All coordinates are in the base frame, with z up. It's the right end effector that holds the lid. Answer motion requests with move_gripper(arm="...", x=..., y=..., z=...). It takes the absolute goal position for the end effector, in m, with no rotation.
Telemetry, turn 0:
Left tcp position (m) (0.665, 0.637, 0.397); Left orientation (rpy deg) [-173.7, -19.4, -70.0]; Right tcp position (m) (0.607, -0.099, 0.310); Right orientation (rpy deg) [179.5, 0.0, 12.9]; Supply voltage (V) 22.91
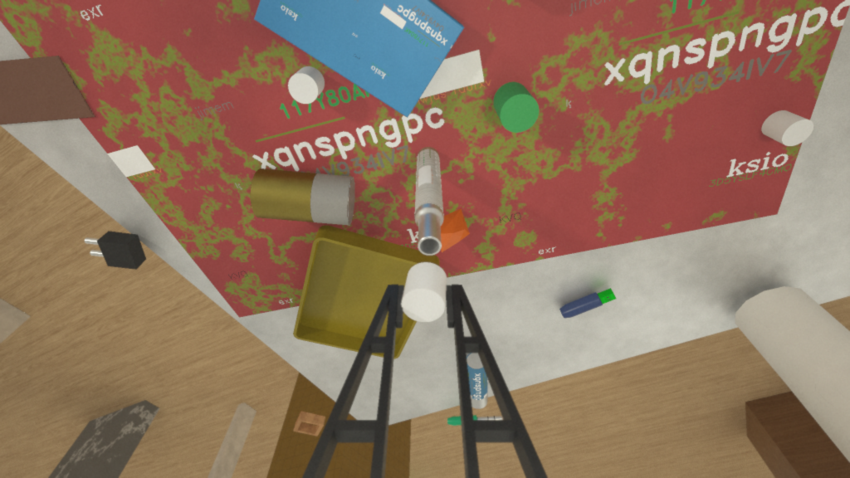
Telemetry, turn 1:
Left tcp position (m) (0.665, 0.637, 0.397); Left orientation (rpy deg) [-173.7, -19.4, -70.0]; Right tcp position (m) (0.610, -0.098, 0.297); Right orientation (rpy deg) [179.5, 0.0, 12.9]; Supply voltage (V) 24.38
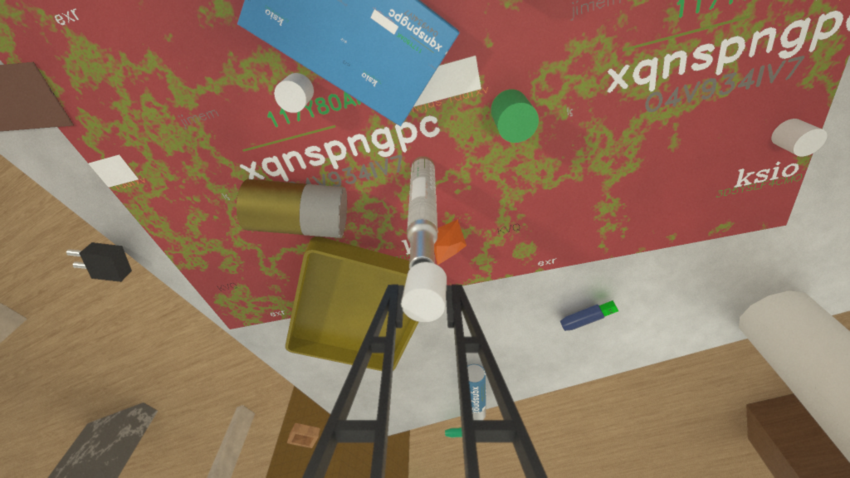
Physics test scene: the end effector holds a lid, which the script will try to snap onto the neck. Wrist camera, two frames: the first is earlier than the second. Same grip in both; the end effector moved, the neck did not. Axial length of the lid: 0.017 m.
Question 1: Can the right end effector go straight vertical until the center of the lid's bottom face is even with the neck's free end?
move_gripper(arm="right", x=0.610, y=-0.098, z=0.290)

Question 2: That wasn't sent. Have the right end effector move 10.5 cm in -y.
move_gripper(arm="right", x=0.610, y=-0.203, z=0.297)
